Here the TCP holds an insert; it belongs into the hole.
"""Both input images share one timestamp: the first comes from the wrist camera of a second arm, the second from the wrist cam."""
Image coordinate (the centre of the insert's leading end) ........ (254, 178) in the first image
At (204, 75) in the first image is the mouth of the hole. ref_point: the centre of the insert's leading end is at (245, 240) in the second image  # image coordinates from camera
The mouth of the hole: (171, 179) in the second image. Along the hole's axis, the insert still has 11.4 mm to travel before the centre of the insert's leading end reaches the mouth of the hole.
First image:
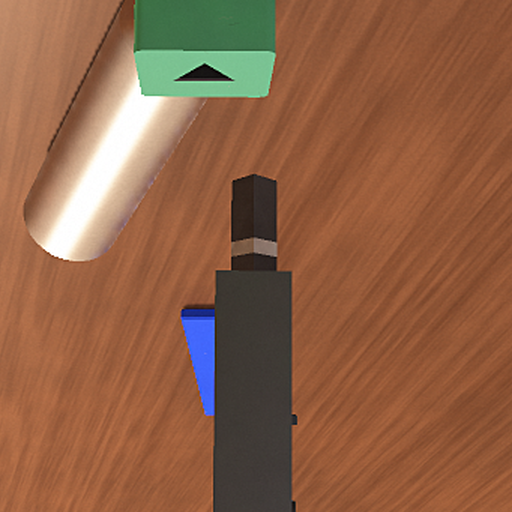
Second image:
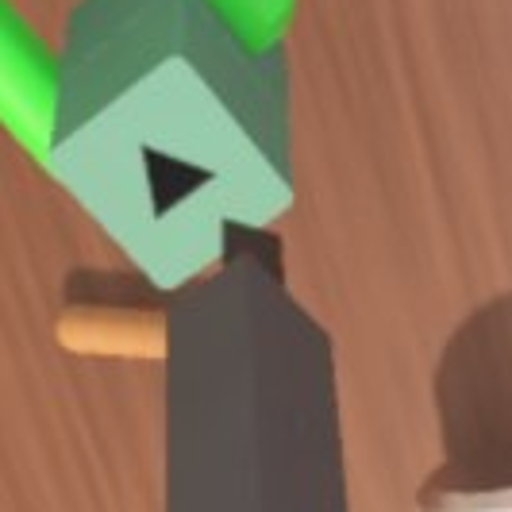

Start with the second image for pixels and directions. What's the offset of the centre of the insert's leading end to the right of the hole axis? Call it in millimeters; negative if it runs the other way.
6.4
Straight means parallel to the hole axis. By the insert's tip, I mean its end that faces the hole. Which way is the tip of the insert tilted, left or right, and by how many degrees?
Left, 2 degrees
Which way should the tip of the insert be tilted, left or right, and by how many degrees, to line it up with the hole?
Right, 2 degrees
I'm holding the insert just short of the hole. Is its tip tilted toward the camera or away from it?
Toward the camera.
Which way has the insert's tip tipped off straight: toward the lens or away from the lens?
Toward the lens, by 3°.
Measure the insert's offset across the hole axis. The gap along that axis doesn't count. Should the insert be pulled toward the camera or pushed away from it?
pushed
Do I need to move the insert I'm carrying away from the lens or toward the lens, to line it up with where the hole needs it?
I need to move it away from the lens.
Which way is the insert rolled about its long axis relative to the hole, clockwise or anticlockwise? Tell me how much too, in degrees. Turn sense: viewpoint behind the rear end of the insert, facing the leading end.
anticlockwise, 3°
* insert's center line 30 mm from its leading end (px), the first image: (253, 442)
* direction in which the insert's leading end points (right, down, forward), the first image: [0.01, -0.99, 0.15]
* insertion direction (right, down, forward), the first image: [0.00, -0.98, 0.20]
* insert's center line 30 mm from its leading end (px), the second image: (257, 487)
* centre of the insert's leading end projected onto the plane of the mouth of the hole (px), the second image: (244, 168)
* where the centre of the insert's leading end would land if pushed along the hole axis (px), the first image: (253, 83)
